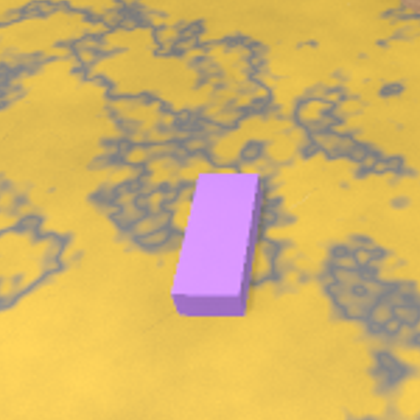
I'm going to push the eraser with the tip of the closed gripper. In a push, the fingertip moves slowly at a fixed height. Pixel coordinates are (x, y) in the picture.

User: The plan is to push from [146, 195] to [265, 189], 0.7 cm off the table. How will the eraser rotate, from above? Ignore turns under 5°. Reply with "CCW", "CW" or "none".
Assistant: CW
